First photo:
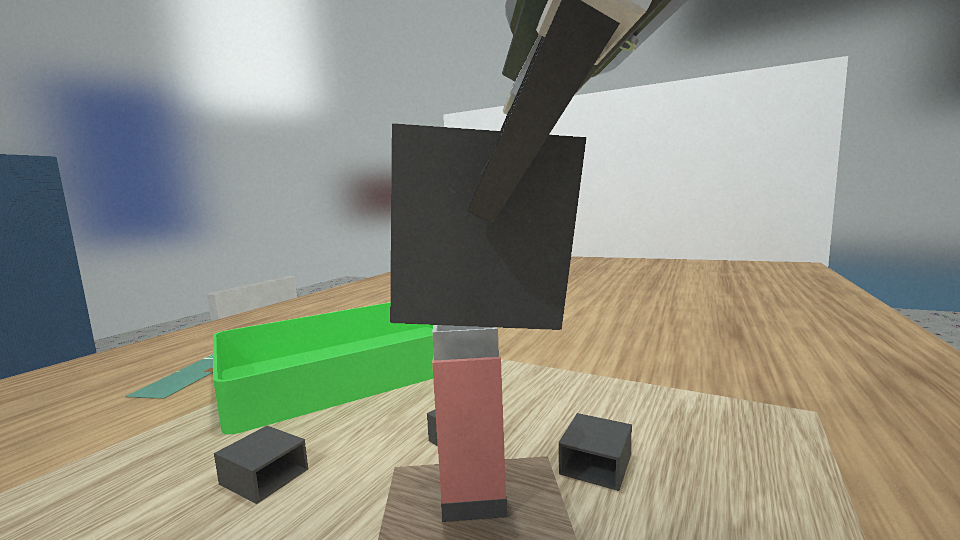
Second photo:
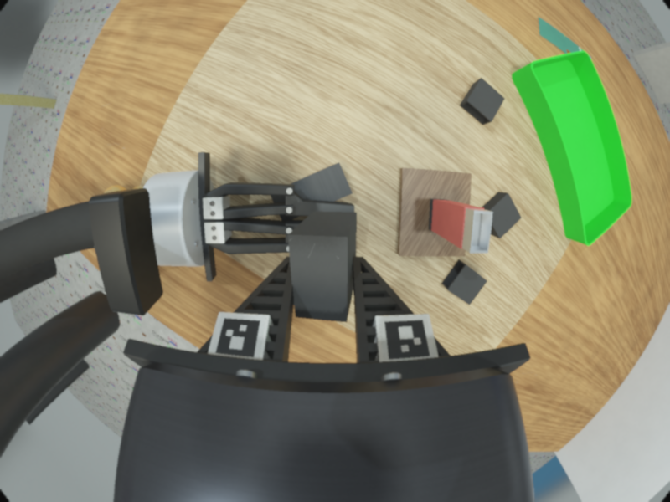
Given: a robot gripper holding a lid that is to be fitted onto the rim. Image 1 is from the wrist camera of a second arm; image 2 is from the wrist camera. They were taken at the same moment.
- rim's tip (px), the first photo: (464, 325)
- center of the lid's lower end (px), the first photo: (474, 308)
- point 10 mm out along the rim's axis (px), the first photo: (463, 302)
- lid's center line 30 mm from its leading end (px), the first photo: (485, 156)
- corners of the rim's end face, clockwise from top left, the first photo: (434, 322), (494, 318), (497, 328), (432, 332)
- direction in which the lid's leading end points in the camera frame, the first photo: [-0.07, 0.96, 0.28]
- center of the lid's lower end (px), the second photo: (335, 245)
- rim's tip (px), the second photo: (481, 232)
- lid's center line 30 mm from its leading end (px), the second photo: (321, 275)
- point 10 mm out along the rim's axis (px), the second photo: (489, 235)
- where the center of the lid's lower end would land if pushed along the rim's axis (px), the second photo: (337, 232)
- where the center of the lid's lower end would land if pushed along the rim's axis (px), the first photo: (481, 446)
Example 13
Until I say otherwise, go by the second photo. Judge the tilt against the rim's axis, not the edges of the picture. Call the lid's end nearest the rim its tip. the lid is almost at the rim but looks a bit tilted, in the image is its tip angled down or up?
its tip is angled up.
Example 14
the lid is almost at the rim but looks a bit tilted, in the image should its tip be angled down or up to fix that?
its tip should be angled down.
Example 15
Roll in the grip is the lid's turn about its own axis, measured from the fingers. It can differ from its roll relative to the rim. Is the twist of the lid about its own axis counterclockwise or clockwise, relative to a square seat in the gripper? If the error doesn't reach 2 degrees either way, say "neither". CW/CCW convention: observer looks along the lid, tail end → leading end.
neither
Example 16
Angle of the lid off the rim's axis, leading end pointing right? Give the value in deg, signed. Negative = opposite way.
+7
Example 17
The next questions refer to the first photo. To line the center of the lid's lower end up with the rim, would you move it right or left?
left
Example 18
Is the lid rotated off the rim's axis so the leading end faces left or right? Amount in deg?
left, 6 degrees
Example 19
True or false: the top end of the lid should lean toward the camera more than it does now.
False
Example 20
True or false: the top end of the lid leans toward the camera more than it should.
True
